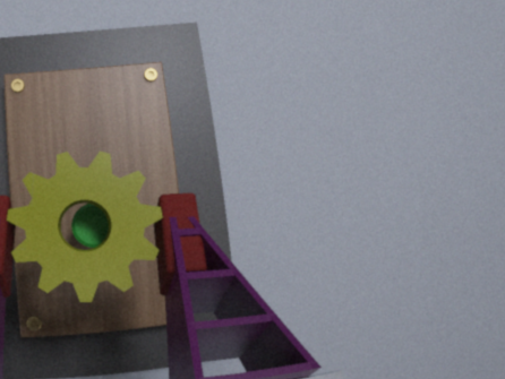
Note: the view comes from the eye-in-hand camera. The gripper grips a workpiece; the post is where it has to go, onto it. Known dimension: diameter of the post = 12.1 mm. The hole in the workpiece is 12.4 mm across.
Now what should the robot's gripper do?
Shift the workpiece 3 mm right. Then slide it straight on.
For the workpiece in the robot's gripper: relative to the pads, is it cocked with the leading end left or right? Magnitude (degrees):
0°
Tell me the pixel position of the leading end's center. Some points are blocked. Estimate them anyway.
(84, 226)
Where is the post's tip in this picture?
(94, 225)
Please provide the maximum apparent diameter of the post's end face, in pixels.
40
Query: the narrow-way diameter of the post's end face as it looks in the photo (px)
39
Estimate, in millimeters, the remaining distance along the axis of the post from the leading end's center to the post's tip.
Hard to tell when looking along the axis: about 0 to 3 mm. A look from the side would help.
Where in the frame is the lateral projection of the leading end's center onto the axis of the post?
(94, 225)
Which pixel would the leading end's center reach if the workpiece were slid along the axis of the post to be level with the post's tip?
(84, 226)
